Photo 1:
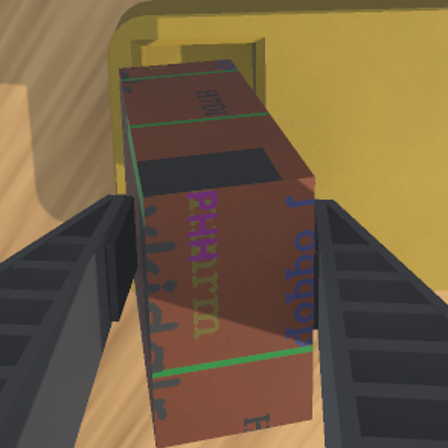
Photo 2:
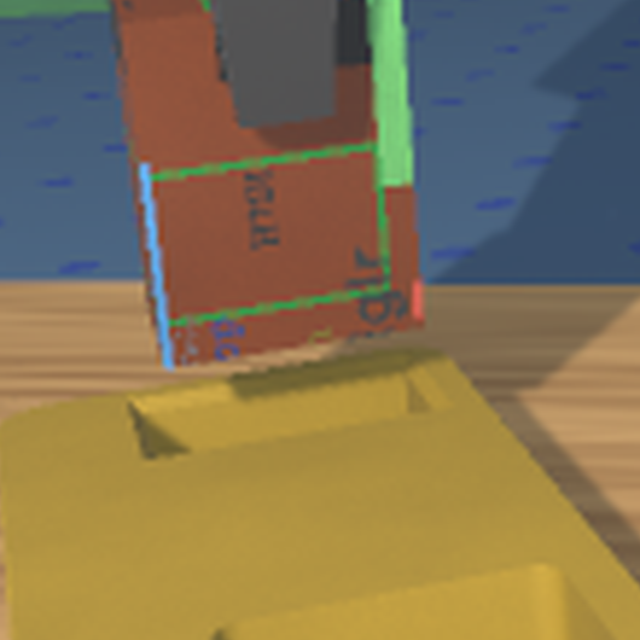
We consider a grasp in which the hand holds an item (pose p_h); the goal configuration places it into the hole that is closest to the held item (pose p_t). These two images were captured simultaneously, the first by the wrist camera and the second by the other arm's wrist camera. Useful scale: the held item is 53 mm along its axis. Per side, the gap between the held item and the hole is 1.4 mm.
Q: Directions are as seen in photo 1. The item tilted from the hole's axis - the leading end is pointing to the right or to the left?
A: Left
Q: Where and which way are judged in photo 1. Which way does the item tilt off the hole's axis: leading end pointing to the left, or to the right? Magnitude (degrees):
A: 10° left
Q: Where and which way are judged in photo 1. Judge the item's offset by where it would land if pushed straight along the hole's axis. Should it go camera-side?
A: No.
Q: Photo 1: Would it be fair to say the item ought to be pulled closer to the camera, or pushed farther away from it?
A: pushed
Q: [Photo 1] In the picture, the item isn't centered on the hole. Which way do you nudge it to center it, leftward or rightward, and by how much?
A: Rightward, 4.7 mm
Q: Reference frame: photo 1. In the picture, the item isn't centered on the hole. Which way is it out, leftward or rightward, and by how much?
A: Leftward, 4.7 mm
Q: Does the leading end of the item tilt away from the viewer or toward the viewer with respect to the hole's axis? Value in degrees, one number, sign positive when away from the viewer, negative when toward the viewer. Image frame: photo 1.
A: +1
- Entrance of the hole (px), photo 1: (200, 134)
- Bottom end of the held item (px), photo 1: (178, 151)
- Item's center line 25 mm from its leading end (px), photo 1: (199, 212)
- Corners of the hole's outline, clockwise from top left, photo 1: (140, 48), (256, 45), (258, 214), (148, 218)
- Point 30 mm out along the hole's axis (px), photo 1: (200, 201)
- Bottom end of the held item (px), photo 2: (283, 316)
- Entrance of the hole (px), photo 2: (286, 403)
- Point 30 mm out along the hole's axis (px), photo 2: (262, 212)
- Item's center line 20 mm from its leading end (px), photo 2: (271, 195)
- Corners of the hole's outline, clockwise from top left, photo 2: (141, 401), (402, 358), (437, 405), (156, 453)
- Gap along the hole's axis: 12.4 mm
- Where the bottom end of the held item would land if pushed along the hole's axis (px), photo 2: (292, 393)
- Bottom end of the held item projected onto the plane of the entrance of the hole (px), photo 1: (180, 127)
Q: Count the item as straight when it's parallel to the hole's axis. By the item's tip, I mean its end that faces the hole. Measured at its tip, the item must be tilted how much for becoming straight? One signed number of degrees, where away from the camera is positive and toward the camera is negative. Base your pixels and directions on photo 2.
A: -10°
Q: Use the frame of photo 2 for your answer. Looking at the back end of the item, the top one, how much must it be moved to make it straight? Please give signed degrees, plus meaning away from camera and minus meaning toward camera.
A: +10°
